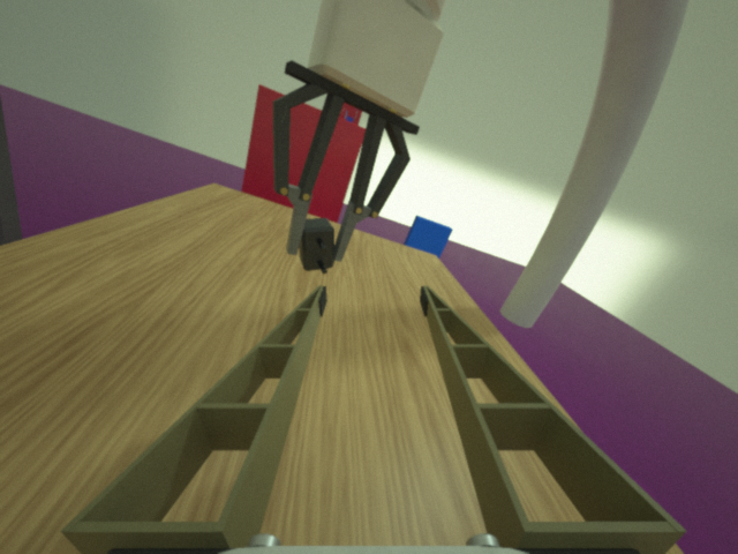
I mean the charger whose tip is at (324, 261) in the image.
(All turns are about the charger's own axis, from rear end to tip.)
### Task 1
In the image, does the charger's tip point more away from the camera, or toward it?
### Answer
Toward

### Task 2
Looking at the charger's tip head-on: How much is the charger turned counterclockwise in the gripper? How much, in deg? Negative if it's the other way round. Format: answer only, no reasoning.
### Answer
+17

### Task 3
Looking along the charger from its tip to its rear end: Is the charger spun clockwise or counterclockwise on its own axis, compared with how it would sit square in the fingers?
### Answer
Counterclockwise

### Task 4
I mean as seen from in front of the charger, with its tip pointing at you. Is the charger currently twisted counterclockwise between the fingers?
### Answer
Yes
